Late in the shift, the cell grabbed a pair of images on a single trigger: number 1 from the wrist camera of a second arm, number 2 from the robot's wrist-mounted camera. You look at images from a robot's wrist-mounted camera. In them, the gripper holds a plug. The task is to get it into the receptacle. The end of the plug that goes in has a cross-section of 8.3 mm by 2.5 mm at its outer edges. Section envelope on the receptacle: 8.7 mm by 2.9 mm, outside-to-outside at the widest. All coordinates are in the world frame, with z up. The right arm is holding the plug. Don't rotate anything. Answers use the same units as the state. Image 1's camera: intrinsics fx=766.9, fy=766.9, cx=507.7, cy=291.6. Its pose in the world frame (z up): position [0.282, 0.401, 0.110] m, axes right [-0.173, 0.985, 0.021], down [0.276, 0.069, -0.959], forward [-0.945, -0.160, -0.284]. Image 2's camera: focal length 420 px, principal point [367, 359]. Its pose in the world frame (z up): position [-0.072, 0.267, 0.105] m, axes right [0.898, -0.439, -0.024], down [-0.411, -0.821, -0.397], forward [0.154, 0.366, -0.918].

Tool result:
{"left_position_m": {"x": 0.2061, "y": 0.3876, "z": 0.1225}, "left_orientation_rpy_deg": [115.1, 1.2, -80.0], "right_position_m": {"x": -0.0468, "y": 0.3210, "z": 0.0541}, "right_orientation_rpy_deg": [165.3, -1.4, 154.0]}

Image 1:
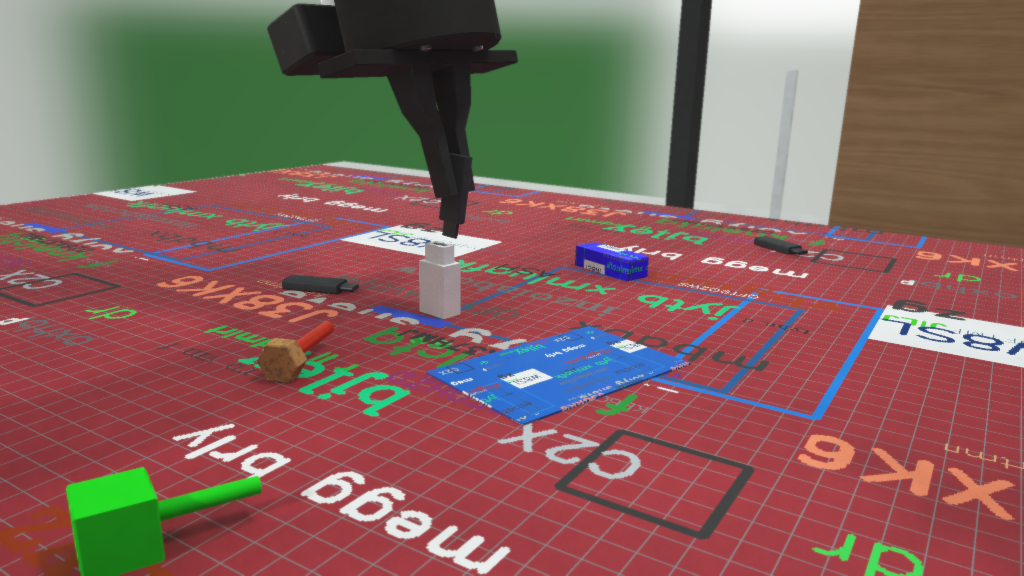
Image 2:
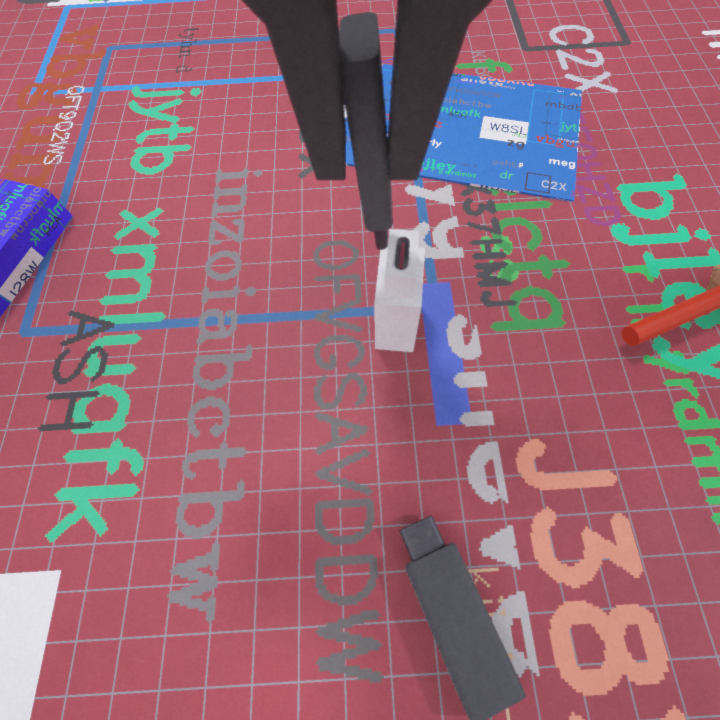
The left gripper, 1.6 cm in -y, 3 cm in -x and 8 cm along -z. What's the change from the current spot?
{"x": -0.0300, "y": -0.0160, "z": -0.0800}
